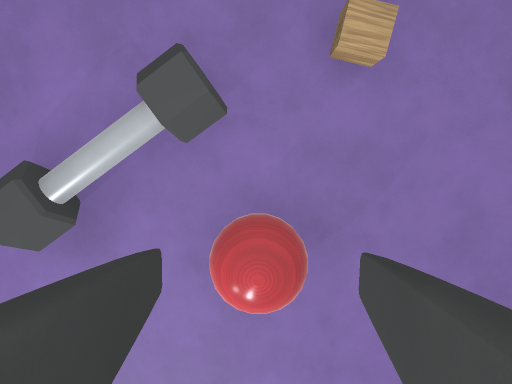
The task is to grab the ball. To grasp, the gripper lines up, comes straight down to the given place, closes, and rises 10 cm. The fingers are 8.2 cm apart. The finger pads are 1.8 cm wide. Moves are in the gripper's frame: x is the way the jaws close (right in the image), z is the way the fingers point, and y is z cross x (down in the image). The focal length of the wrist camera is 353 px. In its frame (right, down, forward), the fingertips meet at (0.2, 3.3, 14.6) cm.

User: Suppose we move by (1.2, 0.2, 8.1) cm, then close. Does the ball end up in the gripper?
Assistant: No.

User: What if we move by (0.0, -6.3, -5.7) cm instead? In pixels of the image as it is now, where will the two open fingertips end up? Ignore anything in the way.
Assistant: (87, 95) and (442, 99)

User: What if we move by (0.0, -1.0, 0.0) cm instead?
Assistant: (161, 246) and (360, 250)

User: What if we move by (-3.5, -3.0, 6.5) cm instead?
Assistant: (133, 181) and (272, 183)

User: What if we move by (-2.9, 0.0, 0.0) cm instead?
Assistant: (91, 268) and (288, 272)
